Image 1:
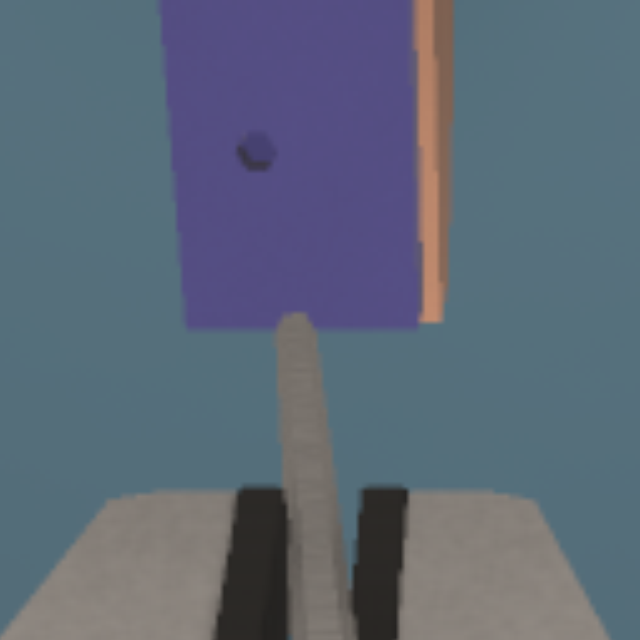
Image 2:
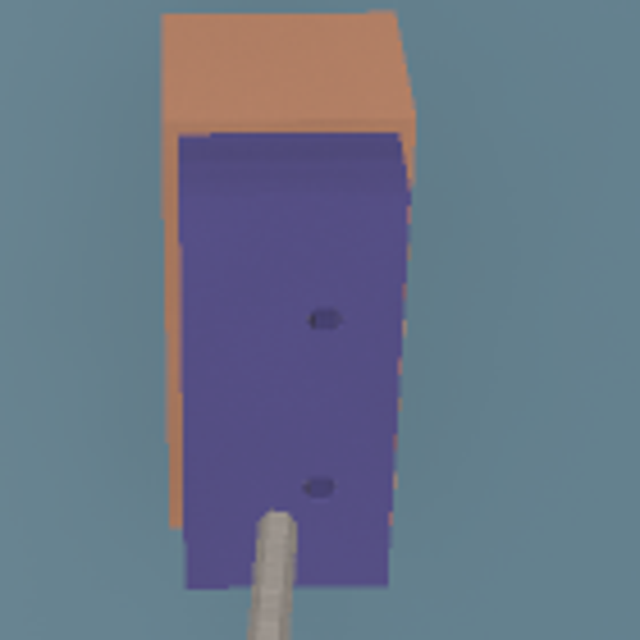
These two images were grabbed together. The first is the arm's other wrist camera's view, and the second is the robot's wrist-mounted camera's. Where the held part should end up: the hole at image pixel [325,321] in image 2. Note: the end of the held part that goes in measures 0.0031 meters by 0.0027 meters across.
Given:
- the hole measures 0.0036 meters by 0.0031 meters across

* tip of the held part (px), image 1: [295, 330]
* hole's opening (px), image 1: [255, 151]
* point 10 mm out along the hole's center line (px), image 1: [238, 172]
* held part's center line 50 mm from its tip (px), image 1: [319, 586]
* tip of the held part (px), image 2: [278, 521]
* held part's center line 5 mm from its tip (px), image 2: [273, 582]
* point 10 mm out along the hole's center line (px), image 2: [335, 413]
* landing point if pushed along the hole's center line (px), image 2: [260, 253]
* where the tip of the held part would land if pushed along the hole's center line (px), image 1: [332, 251]
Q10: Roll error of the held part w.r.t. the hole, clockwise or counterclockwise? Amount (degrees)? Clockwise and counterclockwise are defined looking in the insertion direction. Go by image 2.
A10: Hard to tell from this view: somewhere between 15° clockwise and 18° counterclockwise. A closer look or another angle would help.
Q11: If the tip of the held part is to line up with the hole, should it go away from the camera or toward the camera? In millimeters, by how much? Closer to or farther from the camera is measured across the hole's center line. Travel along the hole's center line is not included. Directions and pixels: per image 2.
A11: away, 9.5 mm
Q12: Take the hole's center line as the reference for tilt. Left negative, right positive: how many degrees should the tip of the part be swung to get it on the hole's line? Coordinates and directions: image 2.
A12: -9°
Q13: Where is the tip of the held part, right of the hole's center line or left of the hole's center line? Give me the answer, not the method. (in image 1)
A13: right
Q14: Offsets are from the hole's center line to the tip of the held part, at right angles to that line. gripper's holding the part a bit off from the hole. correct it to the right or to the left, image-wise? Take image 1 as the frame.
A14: to the left
